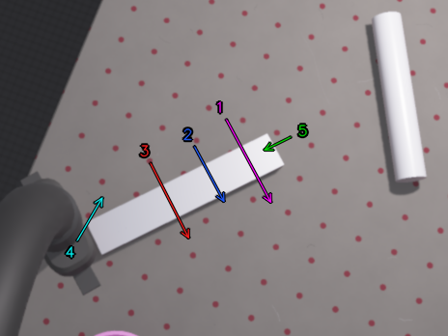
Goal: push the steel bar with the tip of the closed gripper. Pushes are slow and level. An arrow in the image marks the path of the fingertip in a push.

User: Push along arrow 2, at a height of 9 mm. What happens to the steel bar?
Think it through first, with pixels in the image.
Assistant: The push goes from (194, 146) to (223, 201).
In the image, it goes mostly down.
The center of mass is at (185, 194).
The push's line passes right of the center of mass.
Pushing down, right of the center of mass, turns it clockwise.
Answer: It slides, and turns clockwise by about 25° (seen from above).
